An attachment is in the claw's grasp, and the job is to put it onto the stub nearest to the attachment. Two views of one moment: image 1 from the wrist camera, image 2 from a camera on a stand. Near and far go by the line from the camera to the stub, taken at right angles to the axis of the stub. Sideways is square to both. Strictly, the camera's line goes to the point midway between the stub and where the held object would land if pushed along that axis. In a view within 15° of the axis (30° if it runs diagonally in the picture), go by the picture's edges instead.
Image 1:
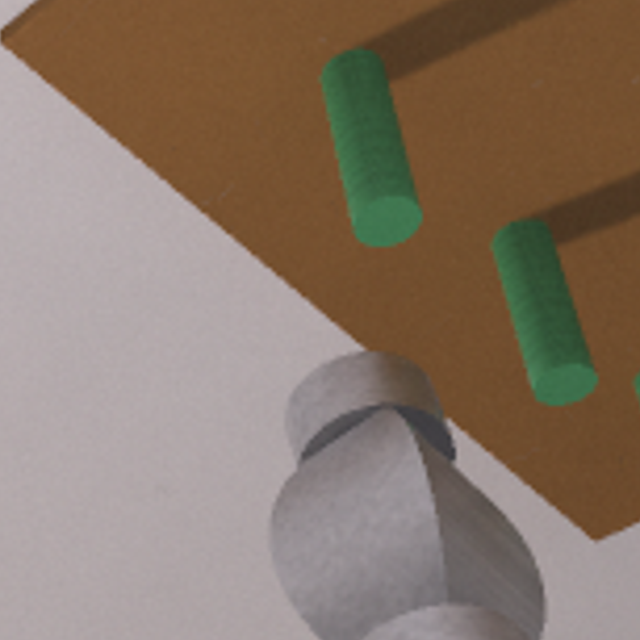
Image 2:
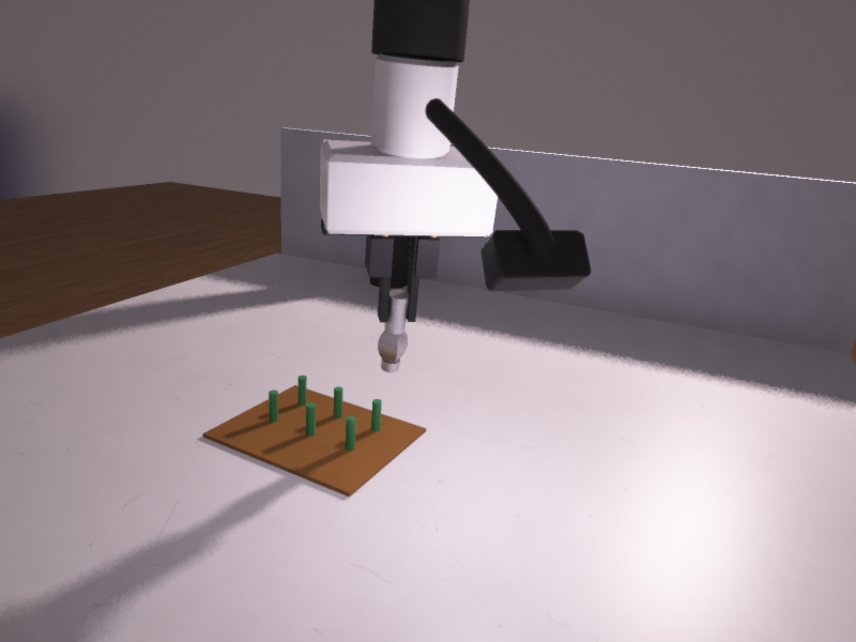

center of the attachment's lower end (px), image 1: (359, 410)
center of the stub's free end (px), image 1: (387, 222)
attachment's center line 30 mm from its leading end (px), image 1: (421, 619)
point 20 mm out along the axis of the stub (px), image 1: (418, 351)
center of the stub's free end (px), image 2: (377, 401)
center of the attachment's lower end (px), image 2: (389, 367)
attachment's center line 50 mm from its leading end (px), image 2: (396, 313)
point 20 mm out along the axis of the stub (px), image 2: (378, 378)
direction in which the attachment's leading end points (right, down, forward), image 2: [-0.13, 0.86, 0.49]
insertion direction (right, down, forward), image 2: [-0.07, 0.94, 0.33]
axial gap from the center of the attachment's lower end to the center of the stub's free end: 30.9 mm
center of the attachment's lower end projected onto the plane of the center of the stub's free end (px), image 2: (387, 402)
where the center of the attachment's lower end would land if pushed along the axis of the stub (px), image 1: (316, 201)
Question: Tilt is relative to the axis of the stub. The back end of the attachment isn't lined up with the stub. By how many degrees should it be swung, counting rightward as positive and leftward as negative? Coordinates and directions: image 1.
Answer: -3°
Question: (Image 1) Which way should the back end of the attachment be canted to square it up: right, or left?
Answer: It should be canted left.
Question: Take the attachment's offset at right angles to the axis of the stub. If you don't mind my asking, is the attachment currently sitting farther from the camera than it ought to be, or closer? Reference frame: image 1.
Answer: closer
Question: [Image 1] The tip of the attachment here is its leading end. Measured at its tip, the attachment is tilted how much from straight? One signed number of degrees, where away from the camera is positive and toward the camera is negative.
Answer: +11°
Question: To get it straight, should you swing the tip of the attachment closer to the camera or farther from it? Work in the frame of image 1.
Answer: closer
